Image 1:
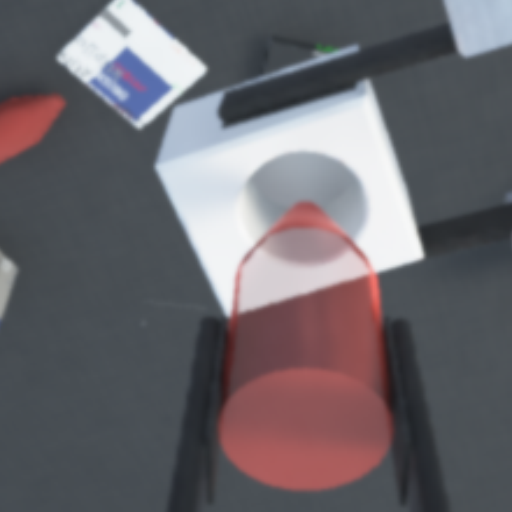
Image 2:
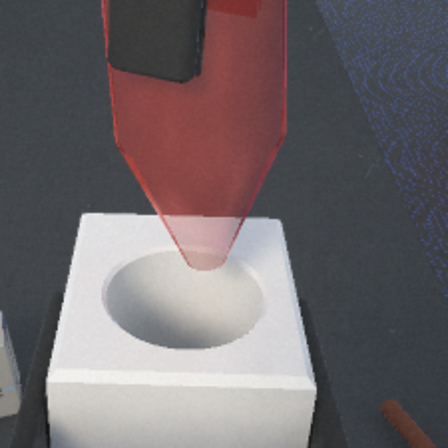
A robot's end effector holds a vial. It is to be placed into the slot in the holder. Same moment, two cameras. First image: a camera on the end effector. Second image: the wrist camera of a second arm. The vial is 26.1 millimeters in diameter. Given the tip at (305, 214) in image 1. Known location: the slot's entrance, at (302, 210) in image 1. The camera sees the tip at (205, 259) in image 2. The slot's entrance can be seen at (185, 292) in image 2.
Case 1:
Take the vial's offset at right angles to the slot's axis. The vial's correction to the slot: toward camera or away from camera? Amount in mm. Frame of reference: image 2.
Away from camera, 1.4 mm.

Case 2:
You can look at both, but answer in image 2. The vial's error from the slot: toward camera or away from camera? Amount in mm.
Toward camera, 1.4 mm.
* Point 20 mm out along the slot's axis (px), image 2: (189, 193)
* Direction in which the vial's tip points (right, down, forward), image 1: [0.01, -0.53, 0.85]
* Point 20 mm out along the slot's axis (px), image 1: (303, 258)

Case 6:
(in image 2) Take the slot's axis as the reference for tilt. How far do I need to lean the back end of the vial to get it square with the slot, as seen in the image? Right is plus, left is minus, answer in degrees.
5°

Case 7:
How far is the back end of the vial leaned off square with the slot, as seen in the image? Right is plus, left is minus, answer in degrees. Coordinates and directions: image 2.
-5°
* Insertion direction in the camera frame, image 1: [0.00, -0.45, 0.90]
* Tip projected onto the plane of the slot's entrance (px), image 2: (203, 298)
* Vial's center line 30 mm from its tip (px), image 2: (198, 91)
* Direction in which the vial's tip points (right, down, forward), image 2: [0.06, 0.89, 0.45]
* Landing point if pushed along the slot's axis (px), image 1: (304, 195)

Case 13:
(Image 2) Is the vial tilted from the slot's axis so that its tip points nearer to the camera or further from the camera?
Nearer

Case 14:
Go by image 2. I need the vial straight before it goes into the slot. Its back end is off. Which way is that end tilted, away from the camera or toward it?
Away from the camera.
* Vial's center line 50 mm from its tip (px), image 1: (305, 392)
